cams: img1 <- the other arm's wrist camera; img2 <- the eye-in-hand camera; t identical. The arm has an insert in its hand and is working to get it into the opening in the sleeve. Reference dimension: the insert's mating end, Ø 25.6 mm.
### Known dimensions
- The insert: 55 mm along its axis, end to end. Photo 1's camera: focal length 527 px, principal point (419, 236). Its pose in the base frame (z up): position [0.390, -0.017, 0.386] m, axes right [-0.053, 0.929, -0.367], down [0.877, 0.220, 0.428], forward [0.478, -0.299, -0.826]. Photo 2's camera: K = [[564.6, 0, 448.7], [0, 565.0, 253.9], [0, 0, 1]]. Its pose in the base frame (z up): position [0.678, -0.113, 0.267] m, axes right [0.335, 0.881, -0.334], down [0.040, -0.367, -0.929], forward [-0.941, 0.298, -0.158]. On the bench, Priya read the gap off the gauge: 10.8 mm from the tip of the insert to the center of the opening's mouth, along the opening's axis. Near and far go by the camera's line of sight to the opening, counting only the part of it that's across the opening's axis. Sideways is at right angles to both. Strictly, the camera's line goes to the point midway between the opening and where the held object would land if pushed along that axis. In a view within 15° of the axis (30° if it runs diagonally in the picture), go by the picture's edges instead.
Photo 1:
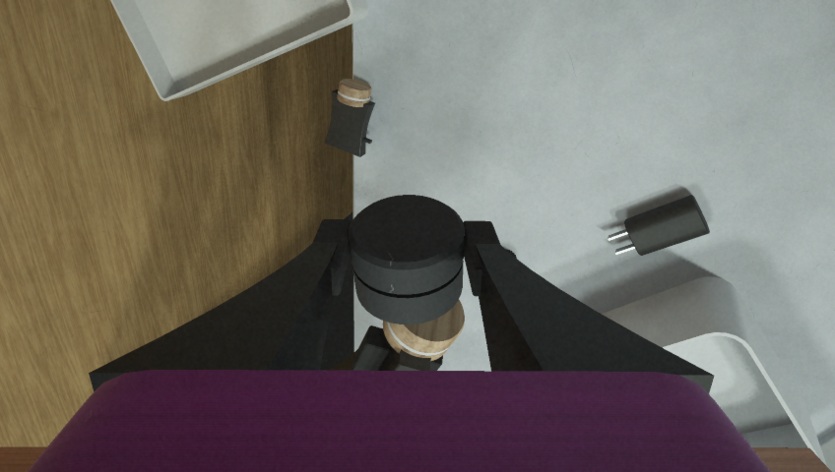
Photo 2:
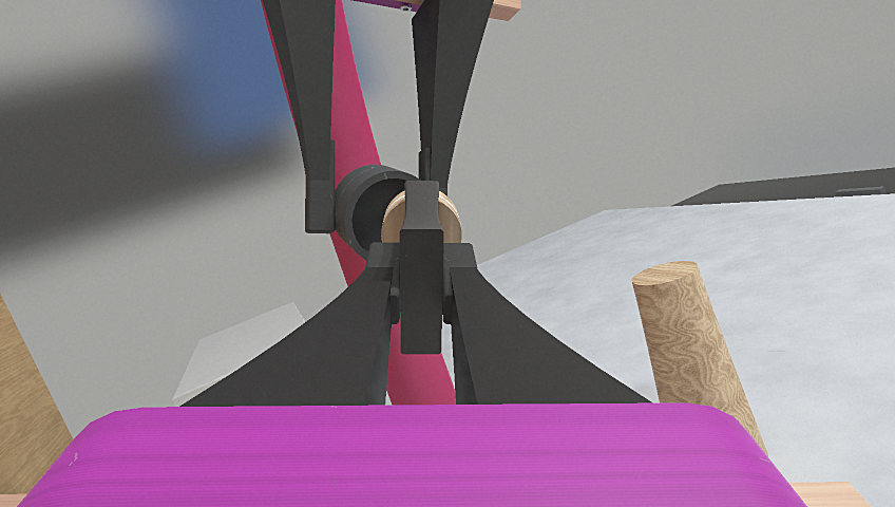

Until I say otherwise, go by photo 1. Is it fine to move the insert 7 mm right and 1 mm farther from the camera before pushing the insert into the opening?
No. That move goes the wrong way. Swing the insert's tail end 19.7 deg right and 10.3 deg closer to the camera, pivoting on its leading end. Move the insert 7 mm left and 1 mm farther from the camera. Then push it straight in.
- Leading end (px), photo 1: (430, 308)
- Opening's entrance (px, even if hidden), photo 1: (409, 283)
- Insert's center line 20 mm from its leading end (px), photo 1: (412, 337)
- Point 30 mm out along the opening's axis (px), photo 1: (412, 342)
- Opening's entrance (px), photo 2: (392, 219)
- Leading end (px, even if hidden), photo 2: (421, 222)
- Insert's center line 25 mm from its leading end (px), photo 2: (421, 249)
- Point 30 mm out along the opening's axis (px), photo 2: (423, 237)
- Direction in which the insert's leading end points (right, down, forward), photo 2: [-0.04, -0.38, 0.92]
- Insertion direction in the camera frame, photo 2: [-0.40, -0.24, 0.89]
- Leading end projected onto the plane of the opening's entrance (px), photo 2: (411, 216)
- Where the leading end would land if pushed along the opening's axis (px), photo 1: (430, 285)
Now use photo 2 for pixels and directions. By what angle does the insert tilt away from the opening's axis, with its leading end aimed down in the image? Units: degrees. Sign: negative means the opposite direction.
-17.2
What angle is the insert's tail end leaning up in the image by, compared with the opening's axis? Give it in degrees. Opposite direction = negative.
-17.2
